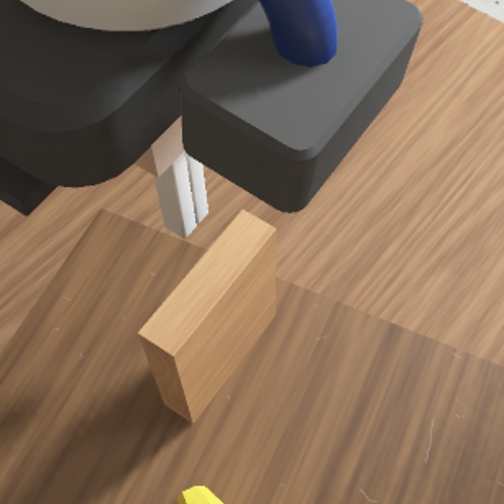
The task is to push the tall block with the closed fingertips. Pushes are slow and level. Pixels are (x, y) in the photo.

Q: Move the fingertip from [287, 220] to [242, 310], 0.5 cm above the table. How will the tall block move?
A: It slides along with almost no turn.
